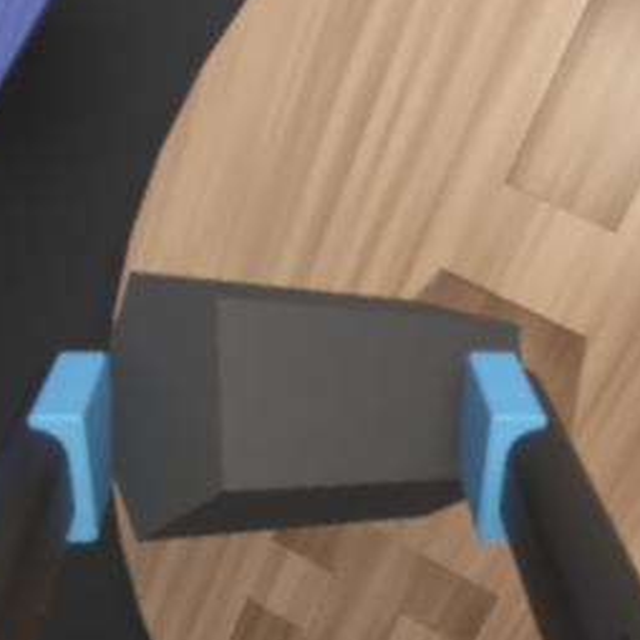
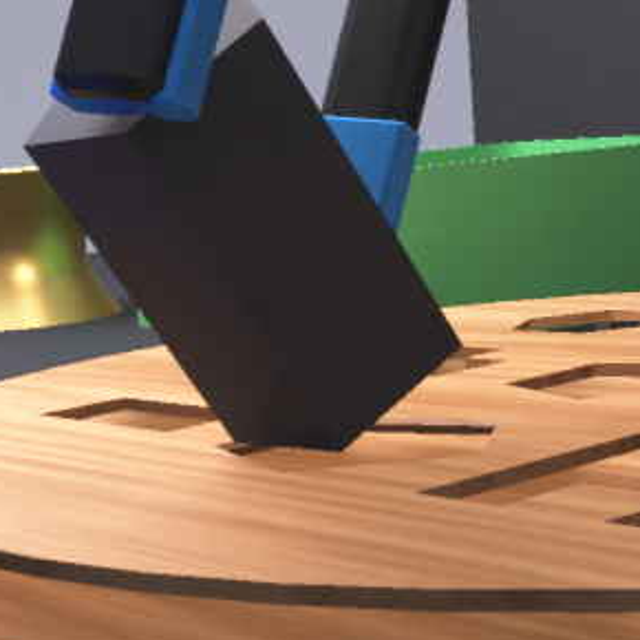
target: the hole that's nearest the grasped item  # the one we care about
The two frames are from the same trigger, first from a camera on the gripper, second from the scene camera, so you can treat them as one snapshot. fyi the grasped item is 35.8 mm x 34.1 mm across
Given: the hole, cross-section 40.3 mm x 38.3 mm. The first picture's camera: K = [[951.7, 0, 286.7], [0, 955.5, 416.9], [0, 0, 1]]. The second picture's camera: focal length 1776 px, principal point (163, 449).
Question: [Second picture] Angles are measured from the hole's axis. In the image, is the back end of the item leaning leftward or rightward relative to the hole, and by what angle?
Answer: Leftward, 25°
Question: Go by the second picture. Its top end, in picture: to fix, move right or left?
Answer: right
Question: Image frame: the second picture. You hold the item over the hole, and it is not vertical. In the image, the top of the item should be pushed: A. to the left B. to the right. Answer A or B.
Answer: B
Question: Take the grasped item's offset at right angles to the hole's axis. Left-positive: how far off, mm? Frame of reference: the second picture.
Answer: 1.6 mm
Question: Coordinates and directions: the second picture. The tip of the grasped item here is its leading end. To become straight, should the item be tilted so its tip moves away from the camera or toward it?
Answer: It should be tilted so its tip moves toward the camera.
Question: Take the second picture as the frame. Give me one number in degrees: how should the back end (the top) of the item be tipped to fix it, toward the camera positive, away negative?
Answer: -24°
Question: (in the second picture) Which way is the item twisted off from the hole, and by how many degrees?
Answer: Counterclockwise, 19°
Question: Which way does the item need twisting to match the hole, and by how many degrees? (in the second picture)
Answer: Clockwise, 19°
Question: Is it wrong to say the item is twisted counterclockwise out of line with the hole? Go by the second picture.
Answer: No
